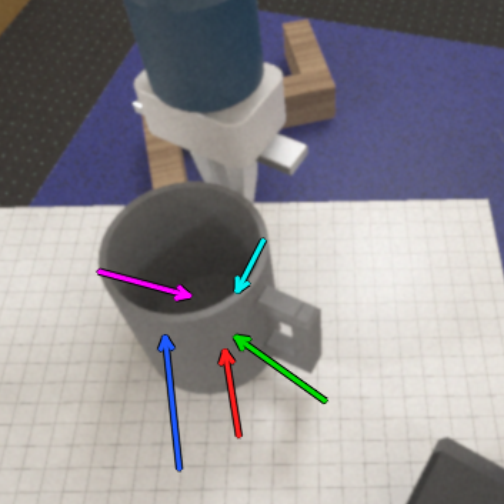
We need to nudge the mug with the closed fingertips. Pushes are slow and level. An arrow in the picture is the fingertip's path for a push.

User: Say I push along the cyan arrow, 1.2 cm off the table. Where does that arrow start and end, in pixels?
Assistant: From (263, 240) to (237, 290)

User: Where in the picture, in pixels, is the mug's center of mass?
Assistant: (212, 304)

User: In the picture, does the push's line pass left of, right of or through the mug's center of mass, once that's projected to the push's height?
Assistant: Through it

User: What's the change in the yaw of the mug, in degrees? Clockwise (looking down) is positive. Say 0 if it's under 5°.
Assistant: 0
